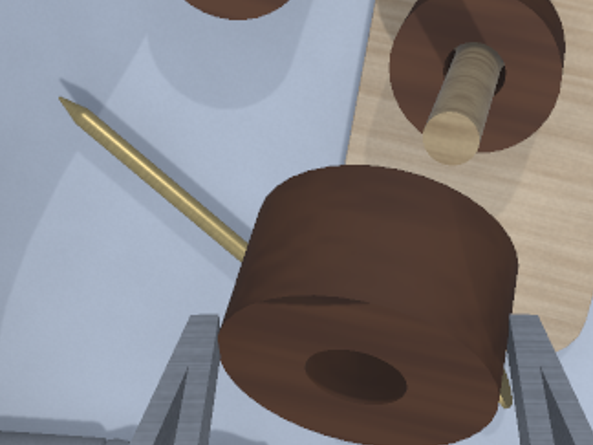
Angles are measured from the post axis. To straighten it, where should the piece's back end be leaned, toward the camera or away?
It should be leaned toward the camera.

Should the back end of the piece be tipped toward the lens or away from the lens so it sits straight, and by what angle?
Toward the lens, 27.8°

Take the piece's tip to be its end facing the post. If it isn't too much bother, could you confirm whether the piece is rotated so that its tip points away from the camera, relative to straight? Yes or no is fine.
No

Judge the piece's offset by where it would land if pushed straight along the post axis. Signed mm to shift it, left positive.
-3 mm

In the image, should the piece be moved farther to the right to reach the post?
Yes

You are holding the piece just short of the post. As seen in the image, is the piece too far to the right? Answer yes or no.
No

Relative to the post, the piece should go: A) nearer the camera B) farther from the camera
B

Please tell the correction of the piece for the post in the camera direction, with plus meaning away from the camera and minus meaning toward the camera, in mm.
+3 mm

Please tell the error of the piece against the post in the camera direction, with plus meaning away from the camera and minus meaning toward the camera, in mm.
-3 mm
